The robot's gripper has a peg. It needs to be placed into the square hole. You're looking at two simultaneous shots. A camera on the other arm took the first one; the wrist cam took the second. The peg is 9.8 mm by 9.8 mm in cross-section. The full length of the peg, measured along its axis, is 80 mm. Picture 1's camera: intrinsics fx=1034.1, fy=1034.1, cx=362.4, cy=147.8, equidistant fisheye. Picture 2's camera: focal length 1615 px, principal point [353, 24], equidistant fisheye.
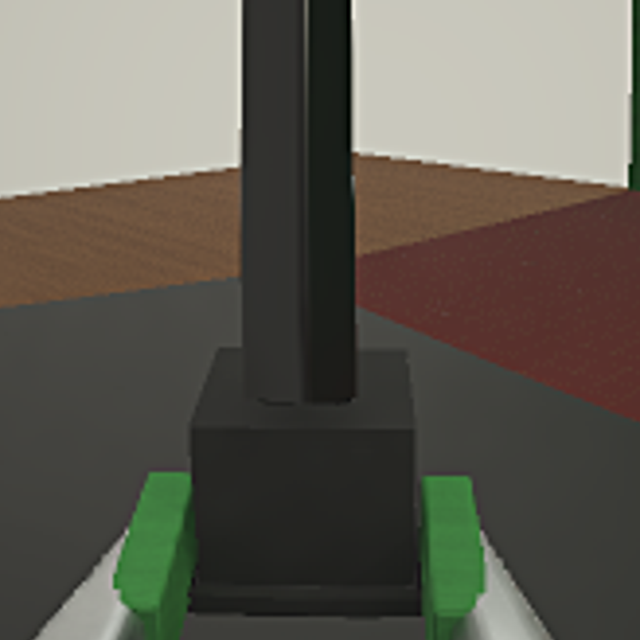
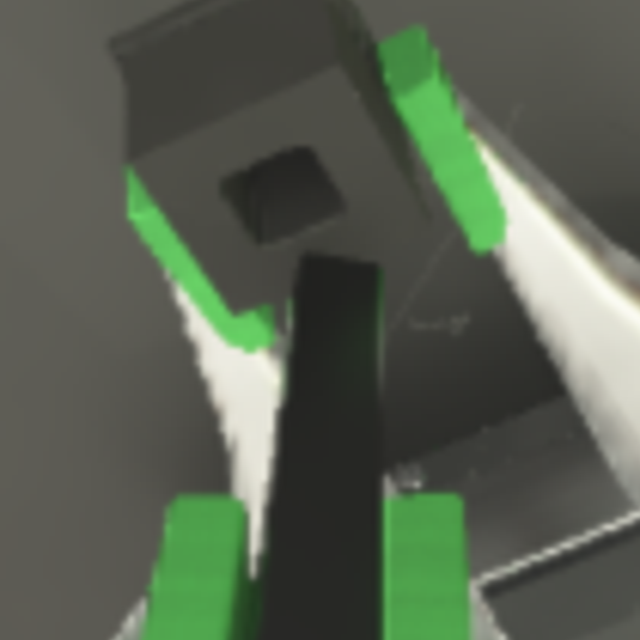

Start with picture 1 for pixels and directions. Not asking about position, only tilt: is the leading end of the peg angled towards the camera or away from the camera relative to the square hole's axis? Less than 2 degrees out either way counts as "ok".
Towards

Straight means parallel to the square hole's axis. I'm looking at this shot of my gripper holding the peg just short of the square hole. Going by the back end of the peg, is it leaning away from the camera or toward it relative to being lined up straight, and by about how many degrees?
Away from the camera, 19°

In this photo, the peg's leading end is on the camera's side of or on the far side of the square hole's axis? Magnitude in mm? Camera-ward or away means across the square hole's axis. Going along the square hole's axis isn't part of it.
Camera's side, 13 mm

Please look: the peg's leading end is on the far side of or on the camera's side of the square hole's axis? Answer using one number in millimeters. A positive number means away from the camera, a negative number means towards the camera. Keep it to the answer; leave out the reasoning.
-13
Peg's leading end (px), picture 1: [299, 398]
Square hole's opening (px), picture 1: [307, 385]
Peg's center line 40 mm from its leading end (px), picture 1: [297, 48]
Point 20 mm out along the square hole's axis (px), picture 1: [304, 230]
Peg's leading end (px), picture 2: [335, 296]
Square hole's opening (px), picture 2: [284, 198]
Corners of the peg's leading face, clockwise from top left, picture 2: [300, 249], [385, 264], [369, 341], [285, 326]
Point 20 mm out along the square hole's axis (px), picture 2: [304, 315]
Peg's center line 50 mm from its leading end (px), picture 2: [320, 528]
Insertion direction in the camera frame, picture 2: [-0.14, -0.51, 0.85]
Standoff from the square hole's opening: 4 mm
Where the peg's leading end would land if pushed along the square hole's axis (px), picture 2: [331, 275]
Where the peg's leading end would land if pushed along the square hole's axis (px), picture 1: [300, 428]

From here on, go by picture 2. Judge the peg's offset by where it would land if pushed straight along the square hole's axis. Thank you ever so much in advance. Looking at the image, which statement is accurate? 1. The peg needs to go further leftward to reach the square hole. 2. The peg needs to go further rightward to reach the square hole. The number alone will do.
1
